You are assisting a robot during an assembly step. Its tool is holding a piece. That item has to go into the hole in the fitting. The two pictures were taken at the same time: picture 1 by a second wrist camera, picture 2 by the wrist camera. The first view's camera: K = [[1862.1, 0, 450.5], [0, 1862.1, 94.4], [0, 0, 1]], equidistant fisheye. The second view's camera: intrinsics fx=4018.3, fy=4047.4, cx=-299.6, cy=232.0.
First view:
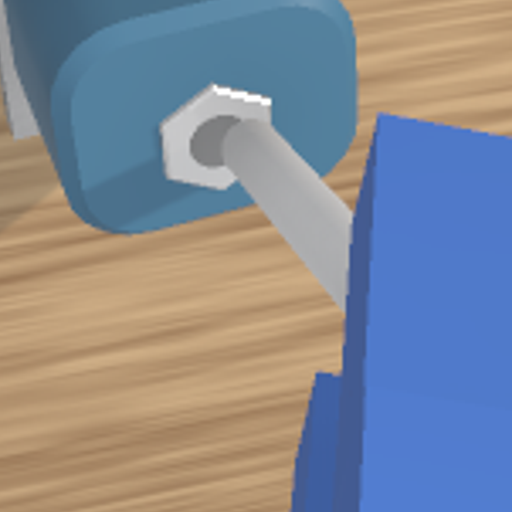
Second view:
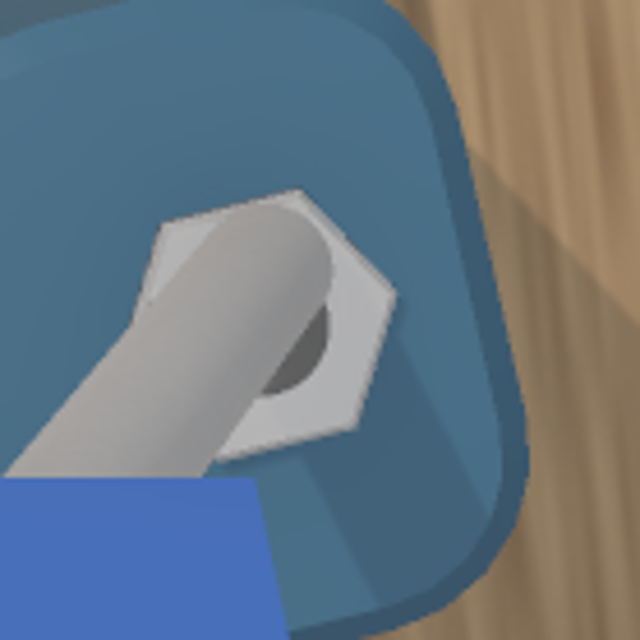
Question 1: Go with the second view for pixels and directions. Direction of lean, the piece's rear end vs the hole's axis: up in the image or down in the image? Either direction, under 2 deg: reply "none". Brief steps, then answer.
Tip at [267, 267]
30 mm back along its center line: [132, 441]
If it were straight, that would be at [366, 360]
The difference has a component of 89.4 px down in the image
At about 22.41 px/mm, that's 89.4 / 22.41 = 4.0 mm
Its rear end leans asin(4.0 / 30) = 8° that way, so its tip points up in the image
So: down
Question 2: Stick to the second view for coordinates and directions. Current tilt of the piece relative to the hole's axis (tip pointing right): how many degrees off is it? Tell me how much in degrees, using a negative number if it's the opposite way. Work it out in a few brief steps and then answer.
Tip at [267, 267]
30 mm back along its center line: [132, 441]
If it were straight, that would be at [366, 360]
The difference has a component of 225.9 px left
At about 22.53 px/mm, that's 225.9 / 22.53 = 10.0 mm
Its rear end leans asin(10.0 / 30) = 19° that way, so its tip points right
So: 19
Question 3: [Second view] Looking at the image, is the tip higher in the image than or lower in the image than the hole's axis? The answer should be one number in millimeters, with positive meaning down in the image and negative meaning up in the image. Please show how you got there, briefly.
Tip at [267, 267], hole at [260, 327]
Gap along the axis ≈ 1.4 mm
Pushed straight in, it lands at [263, 263]
Its miss has a component of 64.2 px up in the image
Scale that way ≈ 19.24 px/mm
Offset = 64.2 / 19.24 = 3.3 mm
So: -3.3
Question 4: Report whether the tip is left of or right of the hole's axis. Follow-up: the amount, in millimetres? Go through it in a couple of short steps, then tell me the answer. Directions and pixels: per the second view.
Tip at [267, 267], hole at [260, 327]
Gap along the axis ≈ 1.4 mm
Pushed straight in, it lands at [263, 263]
Its miss has a component of 2.3 px right
Scale that way ≈ 19.27 px/mm
Offset = 2.3 / 19.27 = 0.1 mm
So: 0.1 mm right
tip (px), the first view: [250, 147]
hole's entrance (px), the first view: [219, 141]
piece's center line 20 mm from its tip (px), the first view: [294, 199]
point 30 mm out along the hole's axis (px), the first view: [310, 310]
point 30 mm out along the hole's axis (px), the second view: [356, 429]
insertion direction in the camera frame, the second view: [0.00, -0.13, 0.99]
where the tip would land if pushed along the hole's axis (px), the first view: [247, 141]
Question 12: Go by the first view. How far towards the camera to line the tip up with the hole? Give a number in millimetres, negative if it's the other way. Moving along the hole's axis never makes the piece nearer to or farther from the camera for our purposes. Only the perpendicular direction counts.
1.9
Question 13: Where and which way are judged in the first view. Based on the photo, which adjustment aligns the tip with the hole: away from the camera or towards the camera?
towards
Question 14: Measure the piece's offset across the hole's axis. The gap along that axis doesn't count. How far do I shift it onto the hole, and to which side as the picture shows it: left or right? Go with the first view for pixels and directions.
2.8 mm to the left
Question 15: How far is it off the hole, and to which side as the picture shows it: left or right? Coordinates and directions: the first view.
2.8 mm to the right
